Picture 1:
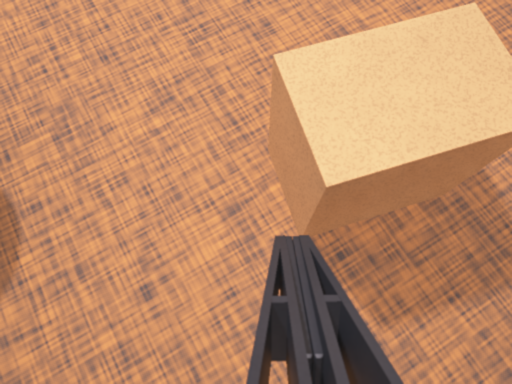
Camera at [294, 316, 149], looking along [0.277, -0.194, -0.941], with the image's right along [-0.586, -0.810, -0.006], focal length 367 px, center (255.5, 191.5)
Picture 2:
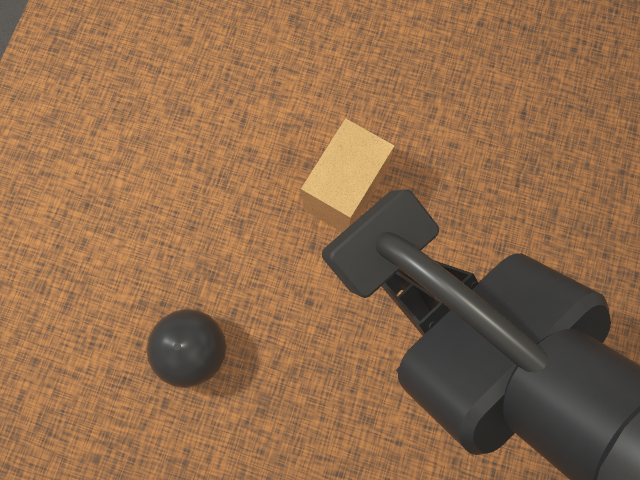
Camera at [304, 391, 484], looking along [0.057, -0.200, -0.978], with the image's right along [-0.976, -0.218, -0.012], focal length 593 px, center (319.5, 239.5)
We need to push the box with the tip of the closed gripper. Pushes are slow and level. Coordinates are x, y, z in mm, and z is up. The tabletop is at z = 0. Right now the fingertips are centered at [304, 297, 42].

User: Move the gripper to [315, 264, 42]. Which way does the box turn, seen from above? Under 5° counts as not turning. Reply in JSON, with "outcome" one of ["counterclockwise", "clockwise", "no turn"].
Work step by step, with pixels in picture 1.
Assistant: The push goes from [291, 252] to [354, 164].
In picture 1, it goes mostly up.
The center of mass is at [374, 138]. Projected to the push's height, it's at [385, 122].
The push's line passes through the center of mass.
Pushing up, through the center of mass, slides it with almost no turn.
Answer: {"outcome": "no turn"}
